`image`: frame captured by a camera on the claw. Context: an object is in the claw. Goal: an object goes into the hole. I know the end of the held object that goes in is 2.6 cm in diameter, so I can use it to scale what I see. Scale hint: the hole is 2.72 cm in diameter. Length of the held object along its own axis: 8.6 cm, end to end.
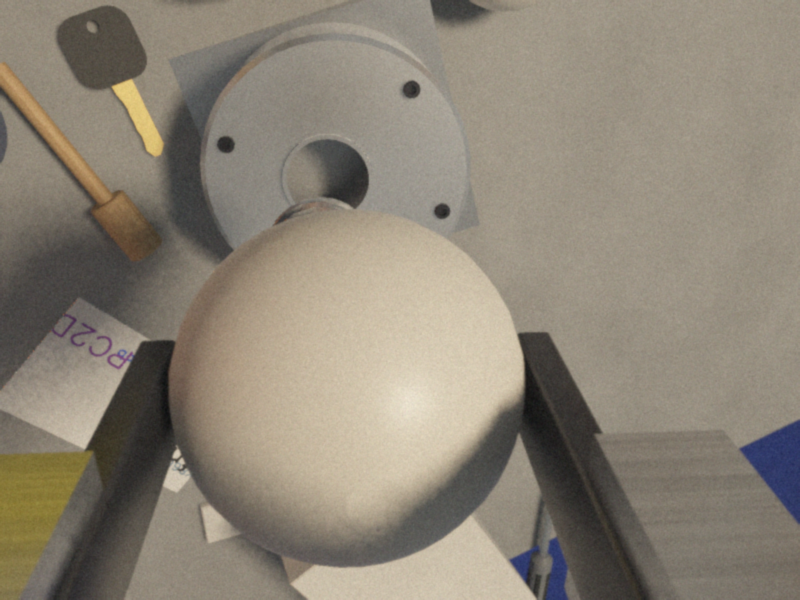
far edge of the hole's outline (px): (328, 218)
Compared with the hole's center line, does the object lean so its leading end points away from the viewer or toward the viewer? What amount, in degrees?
1 degree away
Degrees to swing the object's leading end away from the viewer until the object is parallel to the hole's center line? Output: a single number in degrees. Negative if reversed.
-1
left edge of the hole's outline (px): (286, 179)
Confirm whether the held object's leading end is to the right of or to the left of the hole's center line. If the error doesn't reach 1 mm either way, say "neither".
left
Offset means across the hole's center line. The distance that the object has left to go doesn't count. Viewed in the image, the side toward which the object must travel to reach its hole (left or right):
Right
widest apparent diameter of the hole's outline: 83 px
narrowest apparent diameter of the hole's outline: 79 px
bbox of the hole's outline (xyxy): [286, 139, 368, 218]
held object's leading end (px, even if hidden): (319, 246)
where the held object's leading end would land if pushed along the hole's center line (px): (321, 168)
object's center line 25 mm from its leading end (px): (330, 291)
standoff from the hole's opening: 0.0662 m
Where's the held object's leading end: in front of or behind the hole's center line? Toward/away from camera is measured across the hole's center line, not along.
in front
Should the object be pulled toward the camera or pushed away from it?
pushed
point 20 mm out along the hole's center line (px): (328, 199)
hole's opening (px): (328, 180)
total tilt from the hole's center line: 5 degrees
